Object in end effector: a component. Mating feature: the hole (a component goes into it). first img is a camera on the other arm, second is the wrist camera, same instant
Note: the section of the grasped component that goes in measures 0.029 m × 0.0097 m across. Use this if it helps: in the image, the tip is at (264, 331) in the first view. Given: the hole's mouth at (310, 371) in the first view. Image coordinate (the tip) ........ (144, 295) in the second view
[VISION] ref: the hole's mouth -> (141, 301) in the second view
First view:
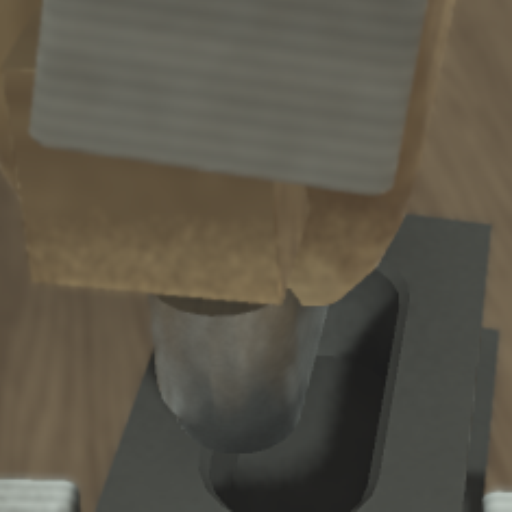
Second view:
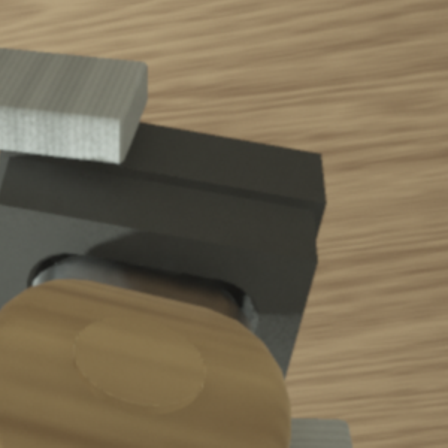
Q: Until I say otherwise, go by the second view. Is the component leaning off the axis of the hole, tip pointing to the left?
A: No

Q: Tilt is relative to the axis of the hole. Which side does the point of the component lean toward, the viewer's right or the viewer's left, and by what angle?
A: The viewer's right, 3°

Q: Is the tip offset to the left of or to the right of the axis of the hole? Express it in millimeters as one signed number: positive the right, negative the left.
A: 0.3

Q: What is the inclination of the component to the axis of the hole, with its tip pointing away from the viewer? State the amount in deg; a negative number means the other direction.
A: 5

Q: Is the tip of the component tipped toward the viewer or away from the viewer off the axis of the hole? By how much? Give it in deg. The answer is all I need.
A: 5 degrees away

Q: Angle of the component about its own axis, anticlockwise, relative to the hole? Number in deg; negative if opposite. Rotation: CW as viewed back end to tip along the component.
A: -1

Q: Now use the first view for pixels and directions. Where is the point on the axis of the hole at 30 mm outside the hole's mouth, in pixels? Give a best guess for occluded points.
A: (328, 3)

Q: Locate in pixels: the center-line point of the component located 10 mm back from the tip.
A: (255, 218)

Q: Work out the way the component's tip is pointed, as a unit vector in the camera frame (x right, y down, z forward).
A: [0.06, 0.89, 0.45]

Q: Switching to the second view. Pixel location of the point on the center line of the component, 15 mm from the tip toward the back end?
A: (132, 366)

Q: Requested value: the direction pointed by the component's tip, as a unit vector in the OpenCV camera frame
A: [0.16, -0.38, 0.91]

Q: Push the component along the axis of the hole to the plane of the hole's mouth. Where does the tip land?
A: (146, 281)

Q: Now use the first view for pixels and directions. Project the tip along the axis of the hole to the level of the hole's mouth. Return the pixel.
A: (262, 364)

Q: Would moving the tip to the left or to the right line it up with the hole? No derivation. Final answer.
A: Right

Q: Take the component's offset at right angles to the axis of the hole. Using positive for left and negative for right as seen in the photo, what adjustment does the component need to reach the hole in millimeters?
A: -3.5 mm
